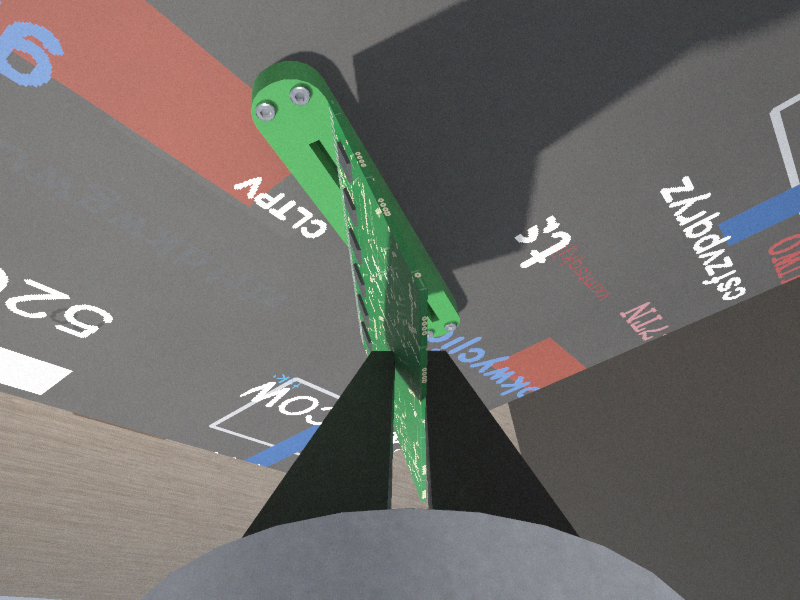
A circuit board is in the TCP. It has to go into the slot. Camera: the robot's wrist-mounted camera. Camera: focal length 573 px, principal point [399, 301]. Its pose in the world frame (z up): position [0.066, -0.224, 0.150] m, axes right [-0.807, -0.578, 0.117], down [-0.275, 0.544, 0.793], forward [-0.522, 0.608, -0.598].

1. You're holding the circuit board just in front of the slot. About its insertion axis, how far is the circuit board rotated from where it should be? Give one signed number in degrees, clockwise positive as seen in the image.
+22°
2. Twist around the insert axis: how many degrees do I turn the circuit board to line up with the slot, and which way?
22°, counterclockwise
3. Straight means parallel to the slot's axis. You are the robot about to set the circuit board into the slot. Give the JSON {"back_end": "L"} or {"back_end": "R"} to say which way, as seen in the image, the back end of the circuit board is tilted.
{"back_end": "R"}
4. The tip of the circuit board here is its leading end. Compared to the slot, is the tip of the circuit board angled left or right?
Left.
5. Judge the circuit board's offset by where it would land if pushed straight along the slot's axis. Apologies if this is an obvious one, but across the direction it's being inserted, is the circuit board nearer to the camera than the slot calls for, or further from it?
nearer
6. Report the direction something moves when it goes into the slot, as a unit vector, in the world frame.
[0.00, 0.00, -1.00]
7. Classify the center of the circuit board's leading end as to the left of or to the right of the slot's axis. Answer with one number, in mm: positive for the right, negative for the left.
-11.5
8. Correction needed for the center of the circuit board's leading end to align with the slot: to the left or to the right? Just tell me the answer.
Right
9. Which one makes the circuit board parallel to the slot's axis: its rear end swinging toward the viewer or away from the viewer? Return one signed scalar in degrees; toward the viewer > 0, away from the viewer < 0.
-3
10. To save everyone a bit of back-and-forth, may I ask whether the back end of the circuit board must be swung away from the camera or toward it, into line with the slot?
Away
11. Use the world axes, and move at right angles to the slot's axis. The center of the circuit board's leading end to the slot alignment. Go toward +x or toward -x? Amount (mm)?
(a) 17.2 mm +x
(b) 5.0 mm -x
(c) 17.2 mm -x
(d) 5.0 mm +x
c
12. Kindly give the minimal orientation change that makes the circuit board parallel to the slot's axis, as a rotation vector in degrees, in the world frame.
[-10, 7, 0]
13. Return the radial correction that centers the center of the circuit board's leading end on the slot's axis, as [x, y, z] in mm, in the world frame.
[-17.2, 3.4, 0.0]
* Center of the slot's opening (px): [386, 249]
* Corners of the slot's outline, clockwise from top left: [310, 146], [320, 142], [439, 318], [431, 321]
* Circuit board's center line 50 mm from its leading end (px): [402, 370]
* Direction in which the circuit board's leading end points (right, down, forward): [-0.32, -0.72, 0.62]
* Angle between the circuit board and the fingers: 29°
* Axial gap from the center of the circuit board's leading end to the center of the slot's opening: 7.9 mm
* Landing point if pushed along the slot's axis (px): [348, 225]
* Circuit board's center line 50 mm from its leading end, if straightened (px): [363, 385]
